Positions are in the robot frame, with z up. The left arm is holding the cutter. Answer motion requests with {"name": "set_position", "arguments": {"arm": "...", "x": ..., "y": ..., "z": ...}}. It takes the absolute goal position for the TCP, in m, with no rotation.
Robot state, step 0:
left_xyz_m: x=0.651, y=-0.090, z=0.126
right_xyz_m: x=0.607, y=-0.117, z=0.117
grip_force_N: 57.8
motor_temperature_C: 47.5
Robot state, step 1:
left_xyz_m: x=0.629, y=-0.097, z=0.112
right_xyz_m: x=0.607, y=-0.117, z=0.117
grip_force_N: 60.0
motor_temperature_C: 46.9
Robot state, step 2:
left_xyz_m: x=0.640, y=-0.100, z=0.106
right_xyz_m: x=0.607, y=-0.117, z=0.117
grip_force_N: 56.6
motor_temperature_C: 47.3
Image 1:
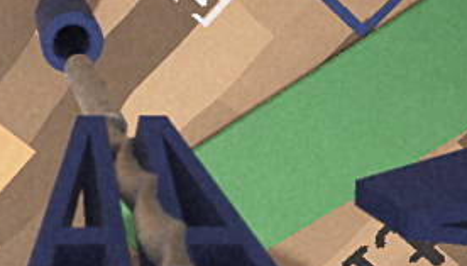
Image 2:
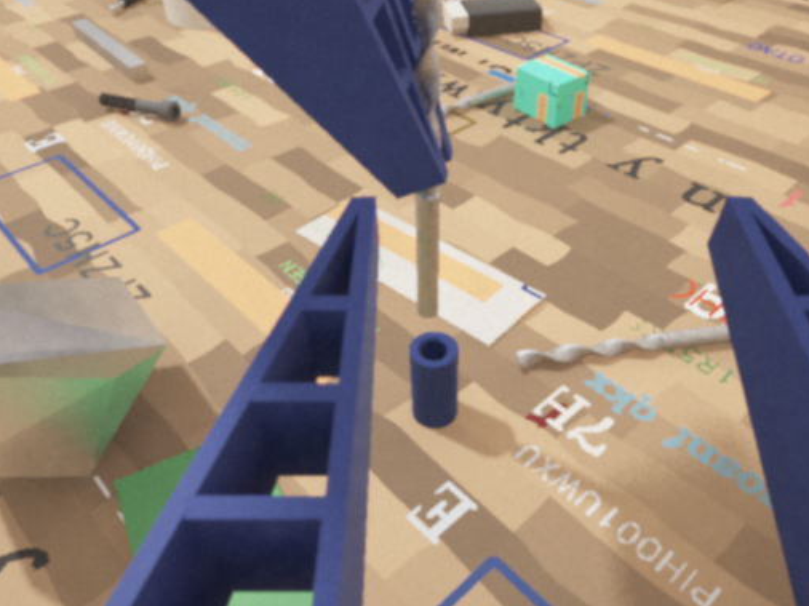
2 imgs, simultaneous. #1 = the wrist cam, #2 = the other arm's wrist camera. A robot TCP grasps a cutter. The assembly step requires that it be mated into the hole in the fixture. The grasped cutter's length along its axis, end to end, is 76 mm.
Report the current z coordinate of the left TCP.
0.106 m

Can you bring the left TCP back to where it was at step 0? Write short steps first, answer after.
Now at x=0.640, y=-0.100, z=0.106
Move by x=0.011, y=0.010, z=0.020
x: 0.640 + 0.011 = 0.651
y: -0.100 + 0.010 = -0.090
z: 0.106 + 0.020 = 0.126
Final answer: {"name": "set_position", "arguments": {"arm": "left", "x": 0.651, "y": -0.090, "z": 0.126}}
